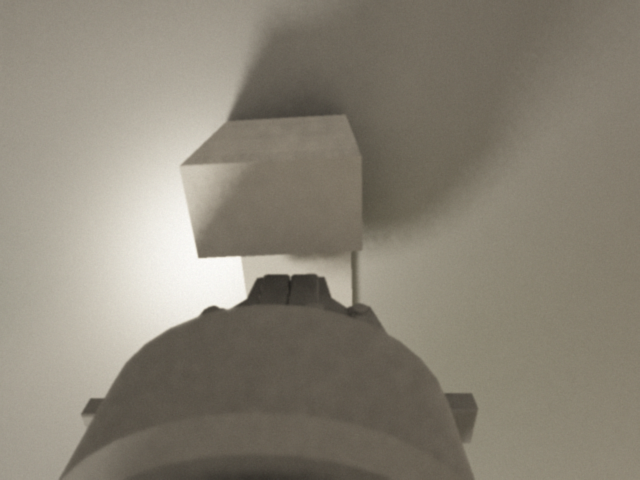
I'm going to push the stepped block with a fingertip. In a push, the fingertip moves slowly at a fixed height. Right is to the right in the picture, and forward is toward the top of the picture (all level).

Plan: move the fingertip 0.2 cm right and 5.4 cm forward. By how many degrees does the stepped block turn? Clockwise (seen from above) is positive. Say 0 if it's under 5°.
0
